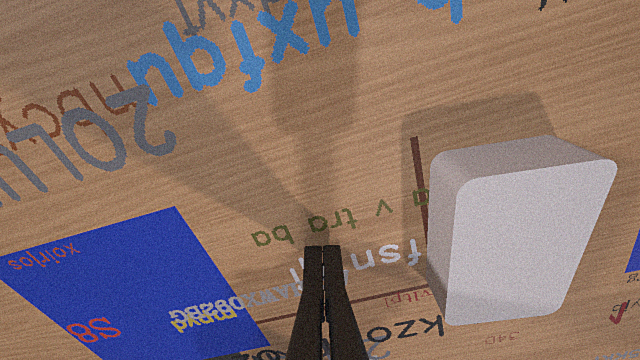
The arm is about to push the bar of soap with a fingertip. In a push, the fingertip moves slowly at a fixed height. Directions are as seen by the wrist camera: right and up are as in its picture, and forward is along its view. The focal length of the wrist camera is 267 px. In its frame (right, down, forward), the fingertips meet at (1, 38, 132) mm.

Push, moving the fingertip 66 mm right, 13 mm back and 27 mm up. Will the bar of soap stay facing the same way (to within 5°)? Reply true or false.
false

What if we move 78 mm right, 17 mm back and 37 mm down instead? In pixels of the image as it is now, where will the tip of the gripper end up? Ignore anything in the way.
(503, 352)

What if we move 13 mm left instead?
(296, 256)

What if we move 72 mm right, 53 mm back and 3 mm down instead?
(565, 318)

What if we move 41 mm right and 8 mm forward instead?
(400, 252)
